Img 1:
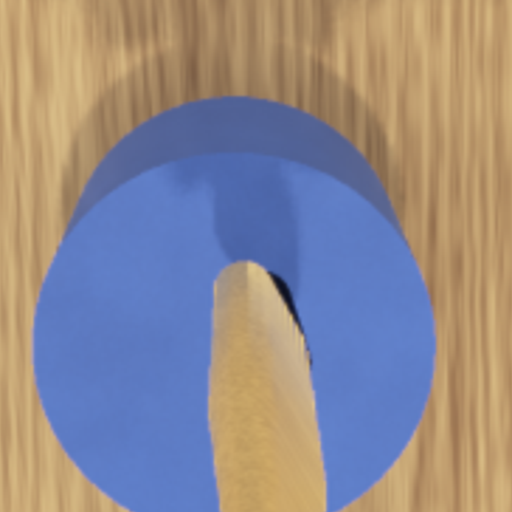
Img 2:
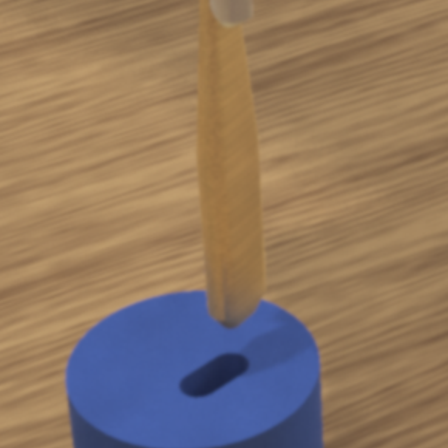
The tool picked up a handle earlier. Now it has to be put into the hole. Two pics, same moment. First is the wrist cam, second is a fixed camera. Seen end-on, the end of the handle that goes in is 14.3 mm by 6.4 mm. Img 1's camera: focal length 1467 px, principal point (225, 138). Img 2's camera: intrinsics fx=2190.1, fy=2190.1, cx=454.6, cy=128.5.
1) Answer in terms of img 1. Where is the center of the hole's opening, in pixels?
(270, 331)
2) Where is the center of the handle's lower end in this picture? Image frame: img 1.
(260, 308)
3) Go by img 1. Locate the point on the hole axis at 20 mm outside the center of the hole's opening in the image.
(275, 393)
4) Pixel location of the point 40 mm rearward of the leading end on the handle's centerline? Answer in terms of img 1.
(267, 456)
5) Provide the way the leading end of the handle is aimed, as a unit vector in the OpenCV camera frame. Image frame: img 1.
[0.01, -0.20, 0.98]
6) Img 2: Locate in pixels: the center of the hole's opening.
(214, 374)
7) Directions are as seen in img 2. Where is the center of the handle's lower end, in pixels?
(238, 316)
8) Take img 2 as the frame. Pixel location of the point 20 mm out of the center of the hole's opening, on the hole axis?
(208, 290)
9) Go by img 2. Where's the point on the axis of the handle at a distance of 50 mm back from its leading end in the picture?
(224, 91)
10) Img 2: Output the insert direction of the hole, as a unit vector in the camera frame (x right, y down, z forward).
[0.00, 0.84, 0.54]
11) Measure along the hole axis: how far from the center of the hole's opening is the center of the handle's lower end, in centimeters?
1.07 cm
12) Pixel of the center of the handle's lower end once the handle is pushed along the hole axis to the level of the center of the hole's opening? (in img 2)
(241, 360)
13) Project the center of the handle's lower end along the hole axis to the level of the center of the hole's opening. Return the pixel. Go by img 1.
(258, 280)
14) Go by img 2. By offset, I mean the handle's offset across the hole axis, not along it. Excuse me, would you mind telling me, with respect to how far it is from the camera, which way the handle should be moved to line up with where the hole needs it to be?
Nearer the camera
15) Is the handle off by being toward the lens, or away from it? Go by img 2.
Away from the lens, 3.8 mm.
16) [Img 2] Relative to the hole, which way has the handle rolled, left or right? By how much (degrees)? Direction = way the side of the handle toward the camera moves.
Right, 11°
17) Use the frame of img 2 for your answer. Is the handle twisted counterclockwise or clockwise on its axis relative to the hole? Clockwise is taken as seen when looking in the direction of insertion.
Counterclockwise
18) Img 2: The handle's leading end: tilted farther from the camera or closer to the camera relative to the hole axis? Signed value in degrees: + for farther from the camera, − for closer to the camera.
0
